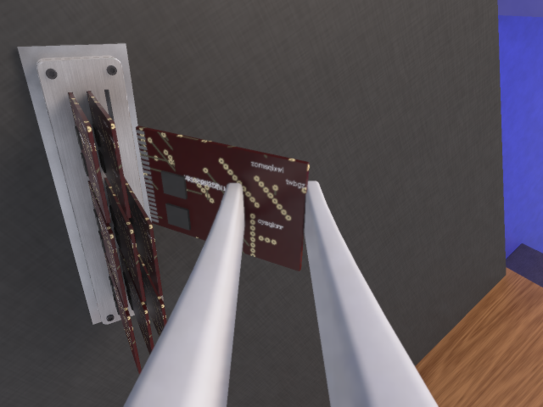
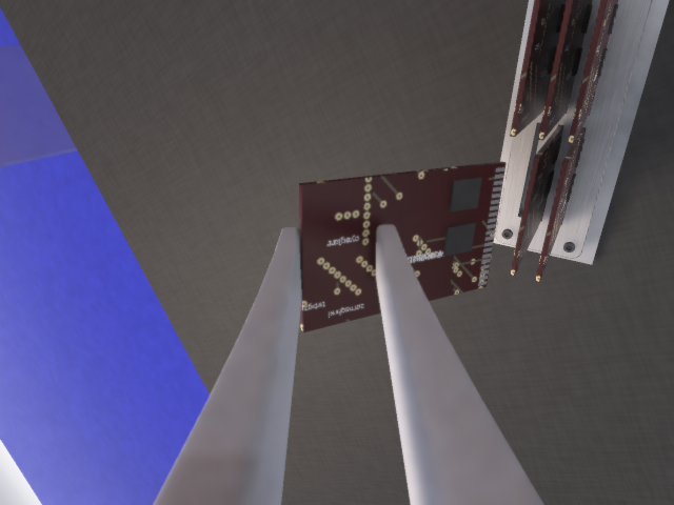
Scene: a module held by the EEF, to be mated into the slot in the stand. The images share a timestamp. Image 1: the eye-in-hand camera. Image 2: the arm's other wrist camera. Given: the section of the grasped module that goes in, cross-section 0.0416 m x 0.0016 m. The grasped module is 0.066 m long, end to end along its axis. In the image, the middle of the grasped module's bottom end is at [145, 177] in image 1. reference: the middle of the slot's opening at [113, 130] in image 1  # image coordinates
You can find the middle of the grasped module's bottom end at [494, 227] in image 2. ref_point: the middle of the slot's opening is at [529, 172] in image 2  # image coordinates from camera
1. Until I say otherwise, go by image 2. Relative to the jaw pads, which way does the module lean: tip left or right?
Right
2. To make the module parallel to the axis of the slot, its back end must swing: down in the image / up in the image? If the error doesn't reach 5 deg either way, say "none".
none
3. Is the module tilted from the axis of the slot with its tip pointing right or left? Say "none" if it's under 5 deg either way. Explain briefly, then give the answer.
Tip at [494, 227]
50 mm back along its center line: [356, 252]
If it were straight, that would be at [444, 297]
The difference has a component of 104.3 px left
At about 3.76 px/mm, that's 104.3 / 3.76 = 27.7 mm
Its back end leans asin(27.7 / 50) = 34° that way, so its tip points right
So: Right
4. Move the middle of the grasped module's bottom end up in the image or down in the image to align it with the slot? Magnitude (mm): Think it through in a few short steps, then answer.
Tip at [494, 227], slot at [529, 172]
Gap along the axis ≈ 70.2 mm
Pushed straight in, it lands at [532, 173]
Its miss has a component of 1.5 px down in the image
Scale that way ≈ 2.28 px/mm
Offset = 1.5 / 2.28 = 0.7 mm
So: 0.7 mm up
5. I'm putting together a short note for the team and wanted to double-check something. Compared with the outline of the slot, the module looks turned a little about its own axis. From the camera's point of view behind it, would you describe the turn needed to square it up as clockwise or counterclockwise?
Clockwise
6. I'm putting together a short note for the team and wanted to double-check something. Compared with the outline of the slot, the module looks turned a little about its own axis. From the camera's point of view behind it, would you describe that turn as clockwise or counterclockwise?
Counterclockwise
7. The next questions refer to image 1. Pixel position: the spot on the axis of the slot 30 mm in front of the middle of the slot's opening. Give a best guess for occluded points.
[126, 147]
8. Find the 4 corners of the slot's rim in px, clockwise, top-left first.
[104, 89], [108, 89], [122, 166], [118, 167]
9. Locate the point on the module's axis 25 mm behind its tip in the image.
[198, 192]
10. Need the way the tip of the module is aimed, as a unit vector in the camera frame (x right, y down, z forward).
[-0.90, -0.24, 0.36]
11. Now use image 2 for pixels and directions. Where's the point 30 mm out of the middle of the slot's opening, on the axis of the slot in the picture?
[515, 190]
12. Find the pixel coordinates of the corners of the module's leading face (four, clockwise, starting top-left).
[502, 162], [506, 163], [487, 286], [483, 284]
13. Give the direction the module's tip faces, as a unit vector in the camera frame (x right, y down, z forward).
[0.89, -0.16, 0.42]
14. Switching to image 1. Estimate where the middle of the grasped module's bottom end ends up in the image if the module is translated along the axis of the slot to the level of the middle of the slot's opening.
[111, 129]
